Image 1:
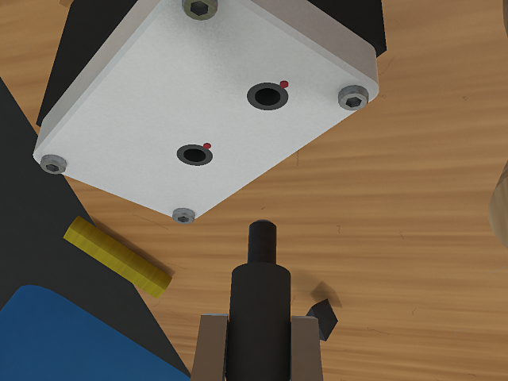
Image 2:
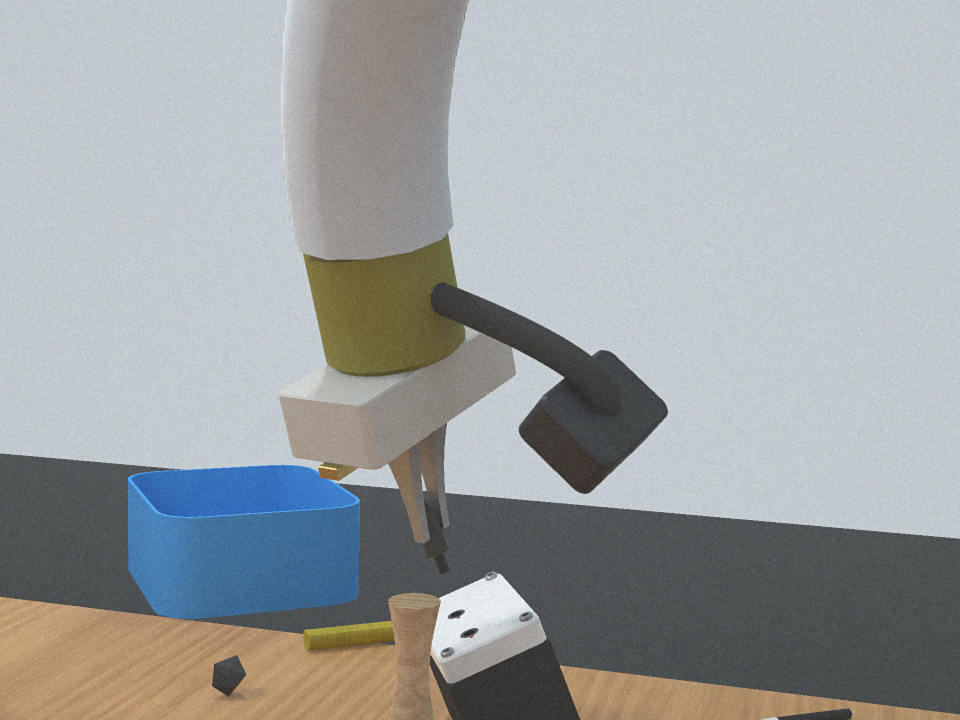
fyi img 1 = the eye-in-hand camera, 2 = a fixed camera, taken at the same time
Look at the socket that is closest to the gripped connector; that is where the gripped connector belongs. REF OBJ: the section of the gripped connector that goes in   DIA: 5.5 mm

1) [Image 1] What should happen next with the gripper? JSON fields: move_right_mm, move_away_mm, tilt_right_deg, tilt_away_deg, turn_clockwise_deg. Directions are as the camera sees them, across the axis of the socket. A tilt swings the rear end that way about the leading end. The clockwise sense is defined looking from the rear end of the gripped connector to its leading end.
{"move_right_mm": 0.1, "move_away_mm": 0.0, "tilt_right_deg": 0, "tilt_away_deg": 0, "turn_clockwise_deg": 0}
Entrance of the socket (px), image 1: (267, 96)
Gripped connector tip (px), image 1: (263, 224)
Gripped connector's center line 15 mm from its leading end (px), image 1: (260, 294)
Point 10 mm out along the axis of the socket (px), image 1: (266, 131)
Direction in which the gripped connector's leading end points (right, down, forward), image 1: [0.04, -0.84, 0.54]
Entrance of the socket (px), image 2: (469, 633)
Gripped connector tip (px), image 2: (445, 572)
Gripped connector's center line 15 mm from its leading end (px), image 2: (434, 544)
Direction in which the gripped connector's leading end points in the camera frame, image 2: [0.34, 0.92, 0.19]
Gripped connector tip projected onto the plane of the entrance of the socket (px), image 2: (469, 633)
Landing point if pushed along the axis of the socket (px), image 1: (267, 96)
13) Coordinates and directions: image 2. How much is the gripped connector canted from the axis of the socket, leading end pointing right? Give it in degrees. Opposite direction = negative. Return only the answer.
0
